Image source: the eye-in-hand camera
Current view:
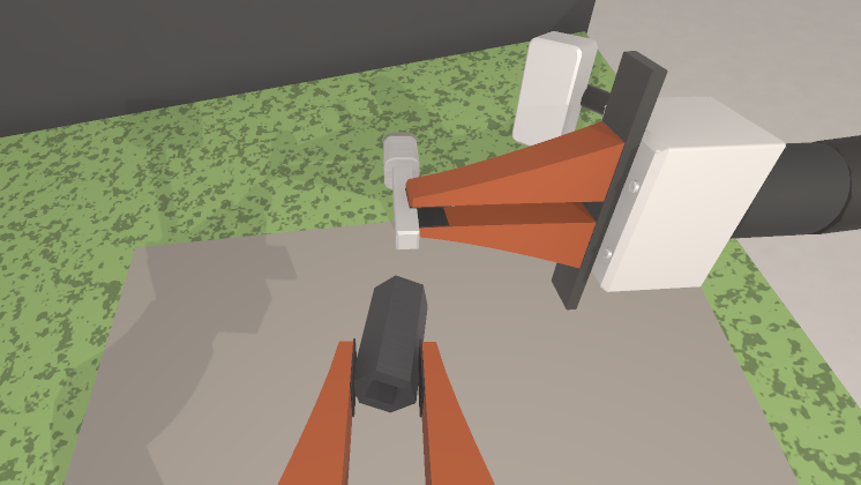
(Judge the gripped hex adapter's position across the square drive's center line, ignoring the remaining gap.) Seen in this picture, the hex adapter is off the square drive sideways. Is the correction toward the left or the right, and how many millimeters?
Toward the right, 4.1 mm
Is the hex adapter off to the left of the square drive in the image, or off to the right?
It's off to the left.
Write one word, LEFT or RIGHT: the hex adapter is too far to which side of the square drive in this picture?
LEFT
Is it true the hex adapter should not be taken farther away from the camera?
Yes
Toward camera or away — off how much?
6.0 mm away from the camera.
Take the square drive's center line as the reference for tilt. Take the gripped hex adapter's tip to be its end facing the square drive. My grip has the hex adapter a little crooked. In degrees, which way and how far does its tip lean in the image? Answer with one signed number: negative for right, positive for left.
-10°
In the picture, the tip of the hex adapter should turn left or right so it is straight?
left
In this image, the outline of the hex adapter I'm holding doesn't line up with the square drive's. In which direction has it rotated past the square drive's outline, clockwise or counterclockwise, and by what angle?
Clockwise, 18°.
